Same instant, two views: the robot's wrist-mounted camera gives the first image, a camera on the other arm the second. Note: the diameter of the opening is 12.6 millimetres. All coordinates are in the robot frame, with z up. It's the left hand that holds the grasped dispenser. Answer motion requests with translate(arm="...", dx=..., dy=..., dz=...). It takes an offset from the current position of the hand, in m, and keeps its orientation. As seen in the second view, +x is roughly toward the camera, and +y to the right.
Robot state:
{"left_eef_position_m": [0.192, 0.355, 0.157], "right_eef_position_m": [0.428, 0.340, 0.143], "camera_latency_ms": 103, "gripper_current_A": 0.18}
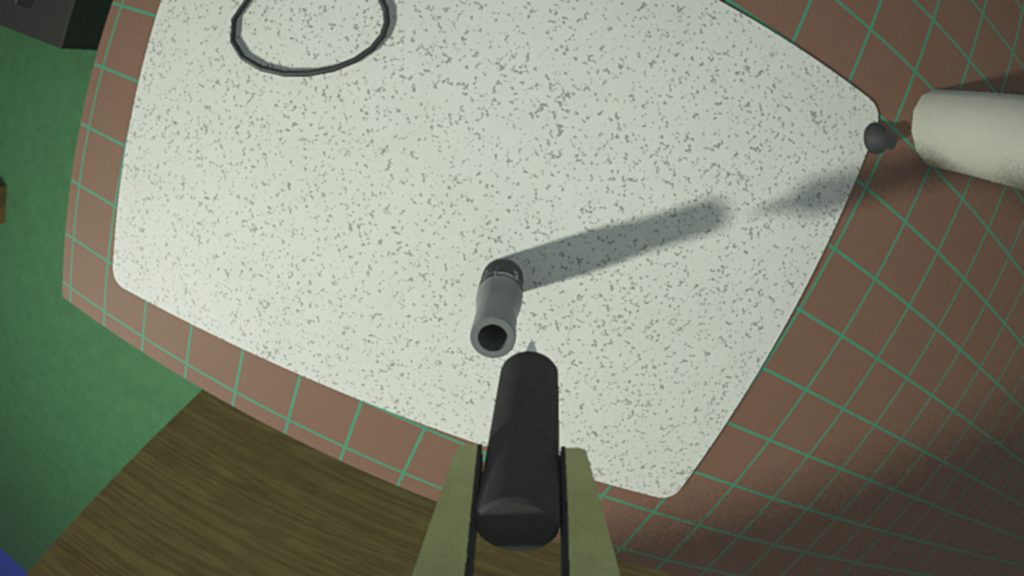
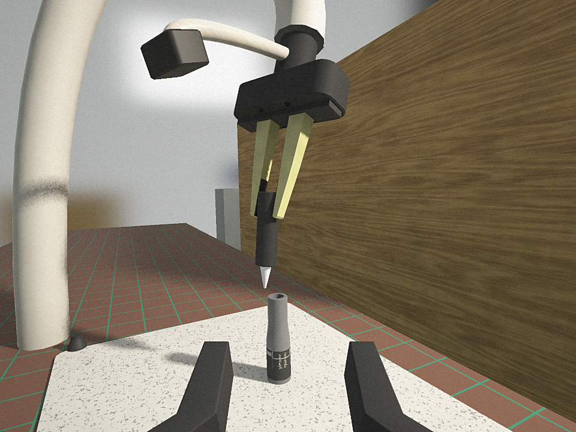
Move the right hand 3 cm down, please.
translate(arm="right", dx=0.000, dy=0.000, dz=-0.030)
